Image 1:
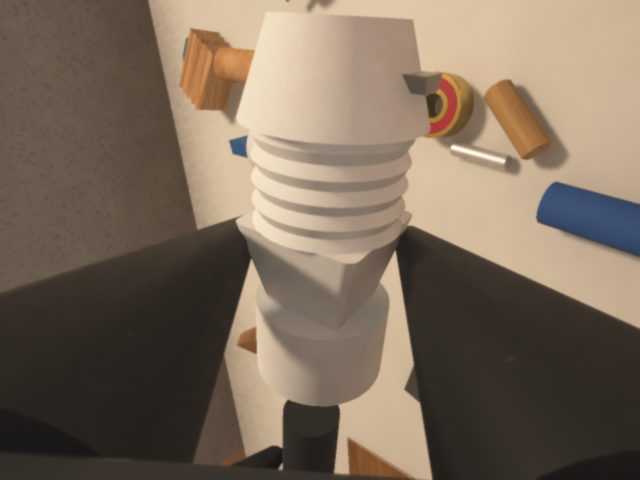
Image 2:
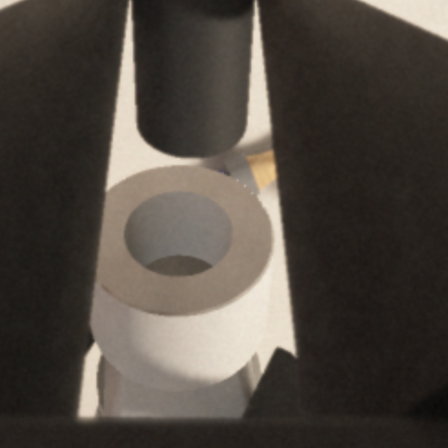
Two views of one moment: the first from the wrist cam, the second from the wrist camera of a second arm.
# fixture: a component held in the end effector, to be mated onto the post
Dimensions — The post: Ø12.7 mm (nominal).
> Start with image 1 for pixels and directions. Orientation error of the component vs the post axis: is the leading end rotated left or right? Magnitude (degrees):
0.0°
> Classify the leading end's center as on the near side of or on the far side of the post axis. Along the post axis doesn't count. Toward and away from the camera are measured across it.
near side
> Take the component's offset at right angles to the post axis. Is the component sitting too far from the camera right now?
No
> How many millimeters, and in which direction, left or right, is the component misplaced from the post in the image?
1 mm, right
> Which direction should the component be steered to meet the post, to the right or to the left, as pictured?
It should be steered to the left.
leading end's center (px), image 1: [319, 357]
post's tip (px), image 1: [311, 411]
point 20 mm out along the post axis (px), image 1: [315, 342]
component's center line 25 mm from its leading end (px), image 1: [325, 247]
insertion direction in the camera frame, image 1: [-0.05, 0.88, 0.47]
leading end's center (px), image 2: [178, 231]
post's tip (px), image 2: [191, 120]
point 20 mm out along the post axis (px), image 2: [190, 238]
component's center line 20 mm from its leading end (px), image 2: [178, 328]
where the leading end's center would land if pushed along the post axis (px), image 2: [178, 125]
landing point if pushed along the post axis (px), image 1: [315, 417]
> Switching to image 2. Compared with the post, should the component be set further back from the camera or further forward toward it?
Further back
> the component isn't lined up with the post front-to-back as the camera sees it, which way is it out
forward, toward the camera
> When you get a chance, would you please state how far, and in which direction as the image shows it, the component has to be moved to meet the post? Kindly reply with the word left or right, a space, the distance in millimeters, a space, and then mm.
right 2 mm
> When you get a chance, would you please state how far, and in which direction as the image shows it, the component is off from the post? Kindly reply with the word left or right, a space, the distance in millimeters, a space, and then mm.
left 2 mm
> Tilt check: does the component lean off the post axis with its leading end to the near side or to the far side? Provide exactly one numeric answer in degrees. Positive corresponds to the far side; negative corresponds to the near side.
0.0
